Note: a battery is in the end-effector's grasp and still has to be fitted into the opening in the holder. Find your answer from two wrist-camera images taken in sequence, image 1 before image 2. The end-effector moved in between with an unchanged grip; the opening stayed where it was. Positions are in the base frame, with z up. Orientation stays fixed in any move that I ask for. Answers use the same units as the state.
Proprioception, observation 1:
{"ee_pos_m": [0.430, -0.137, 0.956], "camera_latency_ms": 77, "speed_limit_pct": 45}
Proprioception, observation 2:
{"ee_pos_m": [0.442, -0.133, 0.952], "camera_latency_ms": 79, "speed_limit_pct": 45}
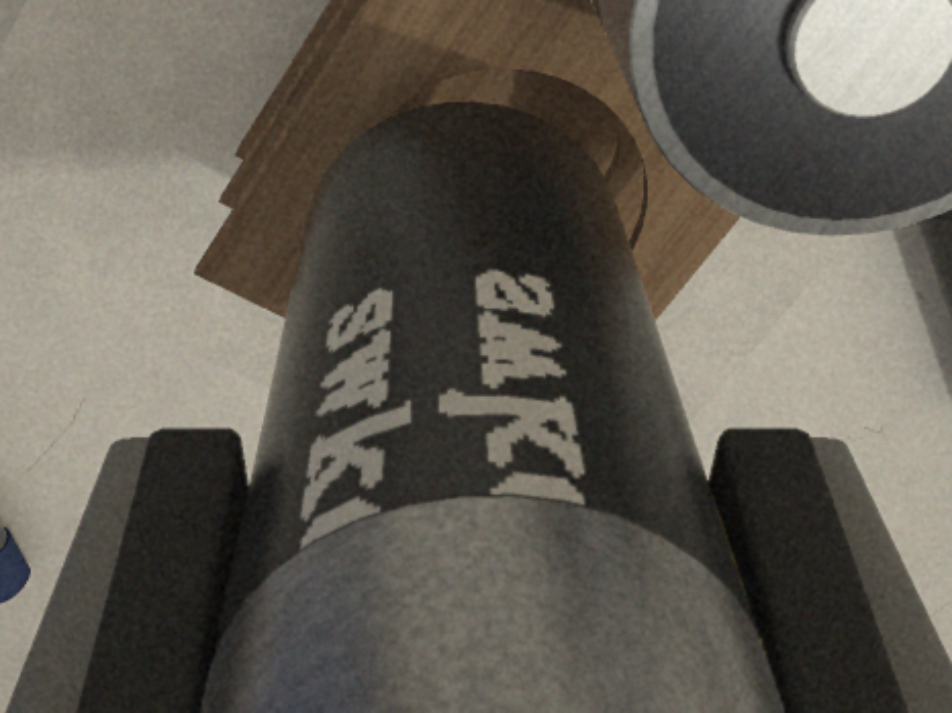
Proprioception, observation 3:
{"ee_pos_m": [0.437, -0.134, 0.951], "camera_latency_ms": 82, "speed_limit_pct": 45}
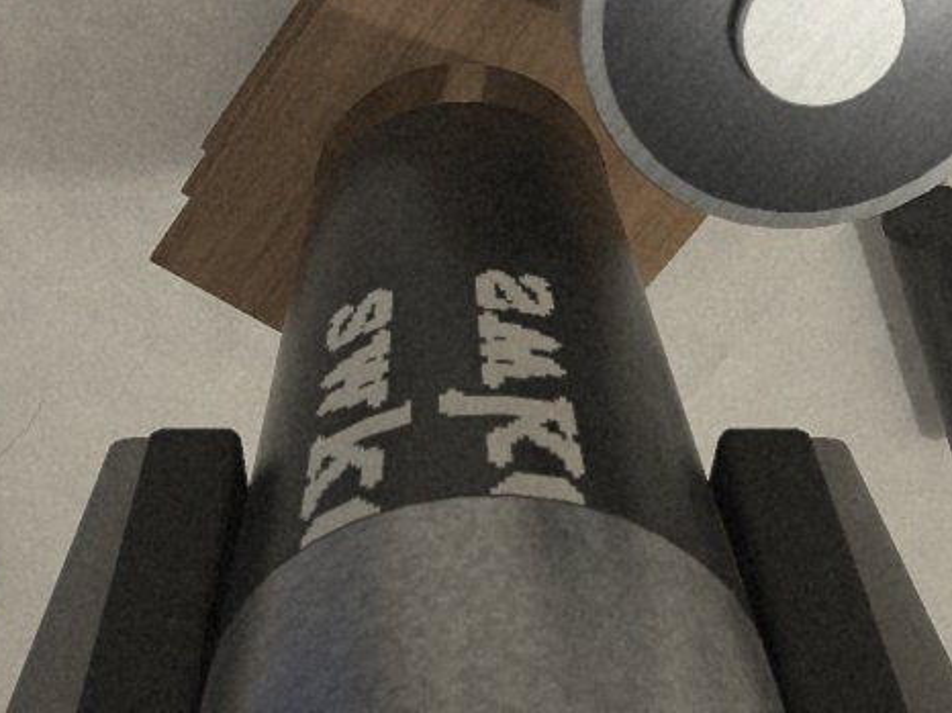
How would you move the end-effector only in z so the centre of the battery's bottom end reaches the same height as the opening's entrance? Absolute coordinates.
[0.437, -0.134, 0.943]
